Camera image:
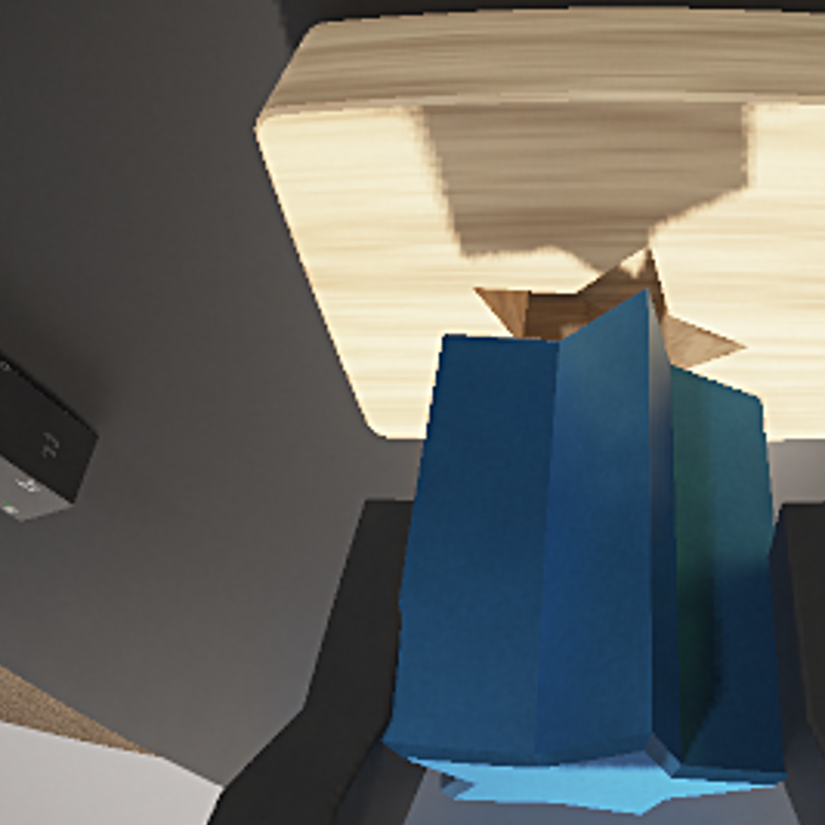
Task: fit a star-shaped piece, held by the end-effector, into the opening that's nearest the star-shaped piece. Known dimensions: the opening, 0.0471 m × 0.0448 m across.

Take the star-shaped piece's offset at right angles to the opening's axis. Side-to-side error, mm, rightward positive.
-1.0 mm
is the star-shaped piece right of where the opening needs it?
no
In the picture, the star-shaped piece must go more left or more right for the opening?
More right
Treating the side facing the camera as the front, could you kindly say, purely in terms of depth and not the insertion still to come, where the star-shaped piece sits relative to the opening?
In front of it
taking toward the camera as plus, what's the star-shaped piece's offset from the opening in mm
+16.0 mm
